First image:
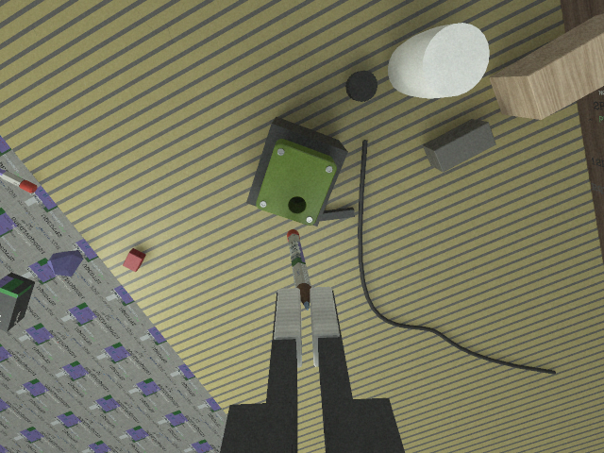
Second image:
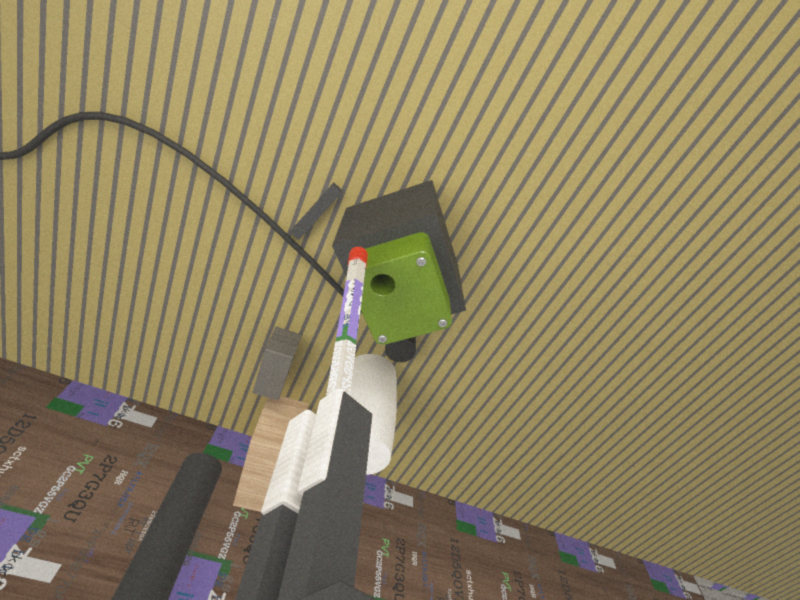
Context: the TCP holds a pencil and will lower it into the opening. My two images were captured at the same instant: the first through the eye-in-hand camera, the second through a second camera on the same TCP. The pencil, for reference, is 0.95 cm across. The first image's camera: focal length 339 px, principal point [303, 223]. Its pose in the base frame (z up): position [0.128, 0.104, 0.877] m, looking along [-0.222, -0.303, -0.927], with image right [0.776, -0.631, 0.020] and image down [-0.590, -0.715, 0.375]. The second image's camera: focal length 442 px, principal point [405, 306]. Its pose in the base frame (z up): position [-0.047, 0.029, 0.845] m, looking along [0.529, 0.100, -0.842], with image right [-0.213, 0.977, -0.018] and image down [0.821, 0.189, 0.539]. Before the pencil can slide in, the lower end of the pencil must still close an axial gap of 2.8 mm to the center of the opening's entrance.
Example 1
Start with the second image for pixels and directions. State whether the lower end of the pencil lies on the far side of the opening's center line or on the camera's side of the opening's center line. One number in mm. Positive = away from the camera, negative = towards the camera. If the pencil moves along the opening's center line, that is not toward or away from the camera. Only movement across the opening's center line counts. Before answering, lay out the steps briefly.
The second image: leading end at [358, 253], opening at [382, 285]
The first image: leading end at [292, 234], opening at [297, 205]
Let g be the gap along the axis, d the offset away from the second image's camera, and s the offset to the right in the second image
s ≈ -15.5 mm
In the second image it looks -14.8 mm out along the axis: 0.5 g + 0.86 d + 0.05 s = -14.8
In the first image it looks 23.0 mm out along the axis: 0.33 g - 0.61 d - 0.72 s = 23.0
Solving: g = 2.8 mm, d = -17.9 mm
Final answer: -17.9
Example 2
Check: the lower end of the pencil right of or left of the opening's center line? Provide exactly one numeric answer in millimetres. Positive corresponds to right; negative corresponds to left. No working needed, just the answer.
-15.5
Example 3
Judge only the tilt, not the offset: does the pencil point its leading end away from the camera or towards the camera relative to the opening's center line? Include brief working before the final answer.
If it were straight, the pencil would be seen about 27° from end-on
It's seen about 34° from end-on
Its tail end leans 34 - 27 = 7° away from the camera, so its leading end points towards the camera
Final answer: towards
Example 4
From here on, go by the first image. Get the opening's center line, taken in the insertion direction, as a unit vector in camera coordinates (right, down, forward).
[-0.02, -0.38, 0.93]
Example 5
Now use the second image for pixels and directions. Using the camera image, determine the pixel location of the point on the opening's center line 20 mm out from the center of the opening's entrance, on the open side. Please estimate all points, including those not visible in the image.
[380, 304]
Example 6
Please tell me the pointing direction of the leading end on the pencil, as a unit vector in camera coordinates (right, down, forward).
[0.00, -0.65, 0.76]
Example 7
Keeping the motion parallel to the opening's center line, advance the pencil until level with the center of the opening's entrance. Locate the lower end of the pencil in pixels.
[359, 251]
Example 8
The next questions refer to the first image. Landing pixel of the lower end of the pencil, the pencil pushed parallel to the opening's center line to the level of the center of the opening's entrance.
[292, 233]
